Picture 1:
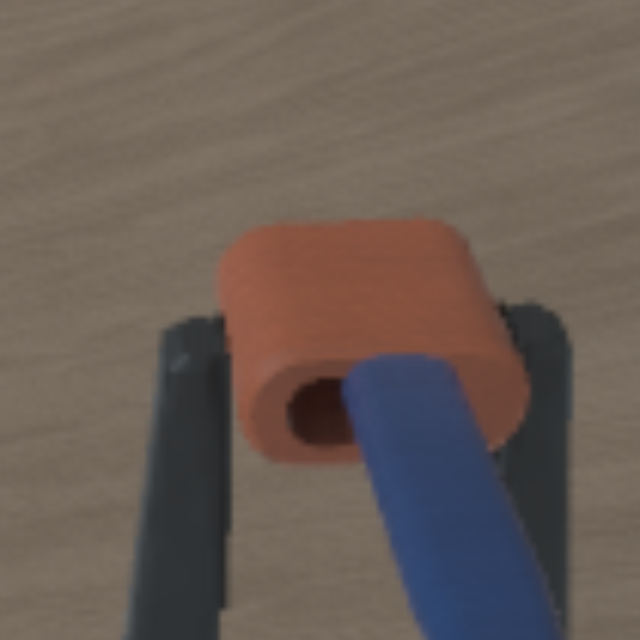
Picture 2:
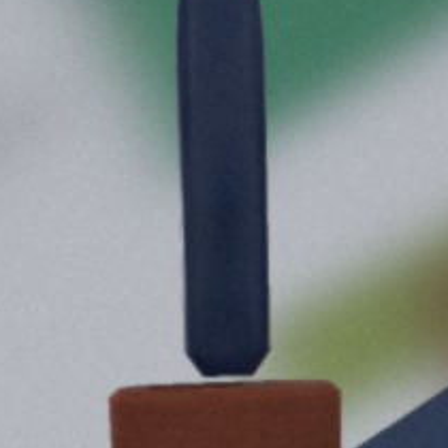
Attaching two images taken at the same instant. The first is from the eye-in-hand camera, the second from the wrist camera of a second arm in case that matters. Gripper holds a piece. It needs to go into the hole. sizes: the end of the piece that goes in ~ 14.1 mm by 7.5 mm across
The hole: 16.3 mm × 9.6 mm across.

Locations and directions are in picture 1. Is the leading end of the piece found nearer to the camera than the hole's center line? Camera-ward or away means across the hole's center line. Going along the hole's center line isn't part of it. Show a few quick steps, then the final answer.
Picture 1: leading end at (394, 371), hole at (350, 411)
Picture 2: leading end at (227, 376), hole at (196, 386)
Let g be the gap along the axis, d the offset away from picture 1's camera, and s the offset to the right in picture 1
s ≈ 6.6 mm
In picture 1 it looks -3.2 mm out along the axis: 0.5 g + 0.87 d - 0.02 s = -3.2
In picture 2 it looks 1.5 mm out along the axis: 1.0 g - 0.08 d + 0.02 s = 1.5
Solving: g = 1.0 mm, d = -4.1 mm
So: yes

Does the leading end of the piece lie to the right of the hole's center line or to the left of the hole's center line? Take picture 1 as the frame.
right
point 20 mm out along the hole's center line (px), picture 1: (374, 496)
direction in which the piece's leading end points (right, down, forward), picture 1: [-0.09, -0.62, 0.78]
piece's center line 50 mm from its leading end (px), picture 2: (220, 57)
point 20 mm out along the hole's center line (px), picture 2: (190, 257)
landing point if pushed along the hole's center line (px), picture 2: (228, 382)
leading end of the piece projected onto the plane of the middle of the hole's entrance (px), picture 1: (393, 367)

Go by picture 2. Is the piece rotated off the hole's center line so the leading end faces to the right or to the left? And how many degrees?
left, 1 deg
